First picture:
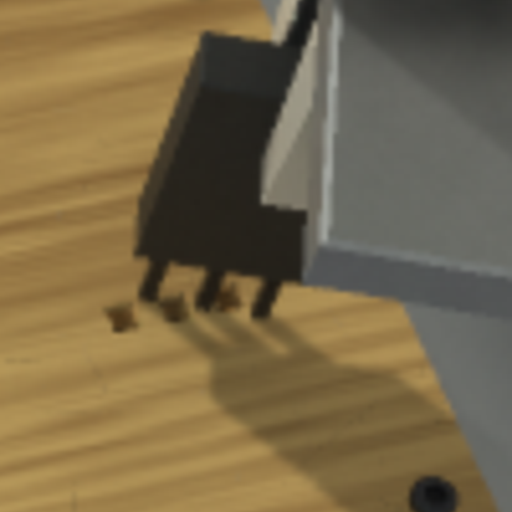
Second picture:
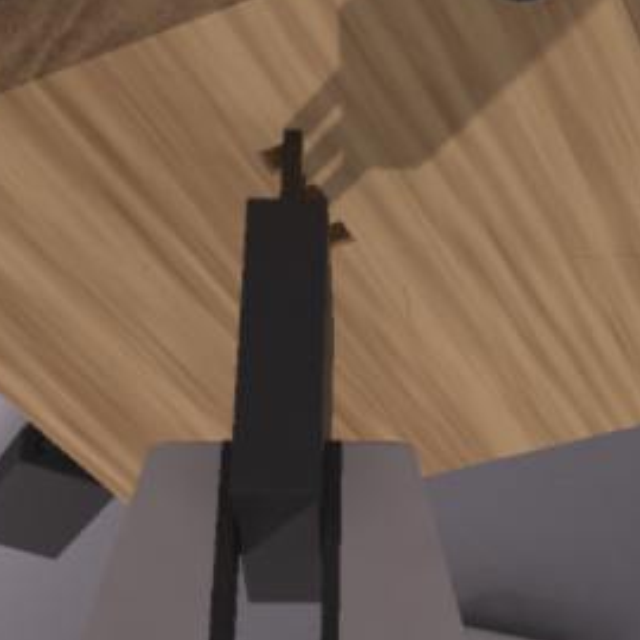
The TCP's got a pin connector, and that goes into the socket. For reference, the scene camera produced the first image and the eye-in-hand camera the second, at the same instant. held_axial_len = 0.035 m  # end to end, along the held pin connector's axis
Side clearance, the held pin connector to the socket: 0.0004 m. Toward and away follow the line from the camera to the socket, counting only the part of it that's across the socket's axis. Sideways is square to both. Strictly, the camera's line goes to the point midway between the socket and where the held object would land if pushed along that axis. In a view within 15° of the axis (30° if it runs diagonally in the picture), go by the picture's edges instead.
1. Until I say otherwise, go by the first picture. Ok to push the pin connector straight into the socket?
Not yet. Twist the pin connector 24 degrees counterclockwise, as seen from its rear end. Shift the pin connector 2.0 mm left and 1.4 mm to the near side. Then push it straight in.
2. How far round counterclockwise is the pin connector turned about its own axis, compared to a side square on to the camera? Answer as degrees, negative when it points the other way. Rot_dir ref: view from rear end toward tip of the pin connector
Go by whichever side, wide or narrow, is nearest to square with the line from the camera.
15
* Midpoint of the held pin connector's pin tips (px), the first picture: (202, 303)
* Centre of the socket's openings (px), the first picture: (176, 308)
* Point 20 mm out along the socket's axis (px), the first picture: (228, 180)
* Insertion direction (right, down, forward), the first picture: [-0.05, 0.53, 0.85]
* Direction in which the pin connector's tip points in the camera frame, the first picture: [-0.05, 0.53, 0.85]
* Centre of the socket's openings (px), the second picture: (308, 198)
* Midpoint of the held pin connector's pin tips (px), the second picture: (296, 180)
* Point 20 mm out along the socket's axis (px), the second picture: (301, 394)
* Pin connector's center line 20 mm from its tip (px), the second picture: (288, 378)
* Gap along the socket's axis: 0.2 mm
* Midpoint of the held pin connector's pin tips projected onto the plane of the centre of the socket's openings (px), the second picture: (296, 179)
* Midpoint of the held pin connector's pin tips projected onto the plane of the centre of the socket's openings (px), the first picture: (202, 304)
